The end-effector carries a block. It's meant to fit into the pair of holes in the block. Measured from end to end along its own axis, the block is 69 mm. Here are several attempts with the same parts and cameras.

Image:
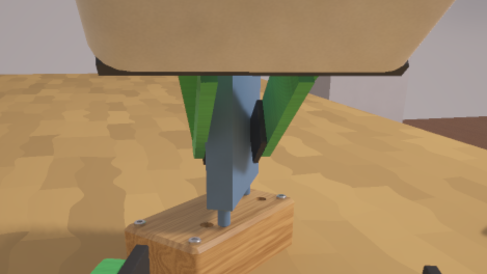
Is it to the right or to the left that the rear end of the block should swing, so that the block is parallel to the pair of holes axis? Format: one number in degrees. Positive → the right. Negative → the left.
0

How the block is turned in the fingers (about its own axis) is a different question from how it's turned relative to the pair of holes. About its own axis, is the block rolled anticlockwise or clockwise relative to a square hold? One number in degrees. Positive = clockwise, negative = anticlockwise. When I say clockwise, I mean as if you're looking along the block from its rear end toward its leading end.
+22

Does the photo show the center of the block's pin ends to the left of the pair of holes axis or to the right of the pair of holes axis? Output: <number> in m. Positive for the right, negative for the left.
-0.0001

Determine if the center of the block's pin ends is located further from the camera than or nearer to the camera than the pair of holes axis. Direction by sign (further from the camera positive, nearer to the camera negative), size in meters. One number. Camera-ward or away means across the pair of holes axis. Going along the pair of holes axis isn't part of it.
+0.0001

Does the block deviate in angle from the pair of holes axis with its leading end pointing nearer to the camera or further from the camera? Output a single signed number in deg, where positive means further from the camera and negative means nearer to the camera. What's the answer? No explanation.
0

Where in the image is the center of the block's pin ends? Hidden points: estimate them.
(235,208)

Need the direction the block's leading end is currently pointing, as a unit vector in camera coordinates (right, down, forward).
[-0.02, 0.92, 0.40]

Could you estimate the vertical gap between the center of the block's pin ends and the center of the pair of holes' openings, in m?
0.0013 m

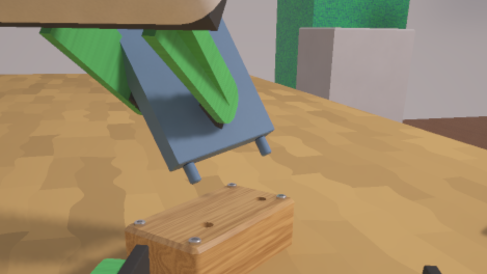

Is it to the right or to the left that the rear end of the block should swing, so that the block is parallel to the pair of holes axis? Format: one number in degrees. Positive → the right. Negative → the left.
+26

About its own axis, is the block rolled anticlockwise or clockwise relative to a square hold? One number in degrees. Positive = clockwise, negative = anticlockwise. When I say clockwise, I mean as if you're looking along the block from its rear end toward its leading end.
+31

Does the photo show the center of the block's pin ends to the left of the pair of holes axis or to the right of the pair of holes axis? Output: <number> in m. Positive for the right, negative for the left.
-0.0009

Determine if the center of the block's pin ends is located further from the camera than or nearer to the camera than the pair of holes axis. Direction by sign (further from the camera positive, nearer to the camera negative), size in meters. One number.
+0.0057

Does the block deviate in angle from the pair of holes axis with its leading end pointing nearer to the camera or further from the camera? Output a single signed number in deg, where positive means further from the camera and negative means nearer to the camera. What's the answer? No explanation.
-22

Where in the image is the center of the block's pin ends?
(233,167)

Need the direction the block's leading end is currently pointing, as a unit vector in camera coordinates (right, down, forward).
[0.43, 0.90, 0.04]

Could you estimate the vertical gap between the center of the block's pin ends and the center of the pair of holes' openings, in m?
0.0185 m

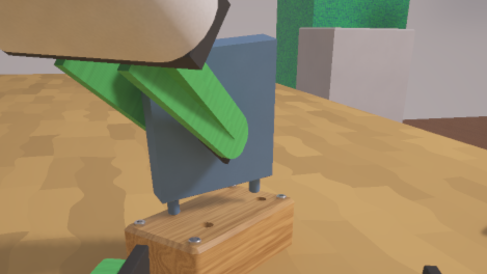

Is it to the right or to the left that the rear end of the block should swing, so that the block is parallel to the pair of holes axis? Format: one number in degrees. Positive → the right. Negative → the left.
+1

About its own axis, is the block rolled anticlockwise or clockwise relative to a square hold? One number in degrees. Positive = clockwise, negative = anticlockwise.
+26

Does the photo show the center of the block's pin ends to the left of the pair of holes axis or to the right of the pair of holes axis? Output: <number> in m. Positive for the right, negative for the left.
-0.0090

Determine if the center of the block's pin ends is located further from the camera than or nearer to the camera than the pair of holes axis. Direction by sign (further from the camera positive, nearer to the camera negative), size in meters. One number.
+0.0048

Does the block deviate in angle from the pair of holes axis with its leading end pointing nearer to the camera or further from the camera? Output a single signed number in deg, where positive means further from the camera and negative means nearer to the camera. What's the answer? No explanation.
+10

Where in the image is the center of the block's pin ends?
(215,201)

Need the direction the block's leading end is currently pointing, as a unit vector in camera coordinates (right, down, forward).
[-0.01, 0.83, 0.56]

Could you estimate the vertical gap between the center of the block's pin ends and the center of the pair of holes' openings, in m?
0.0028 m
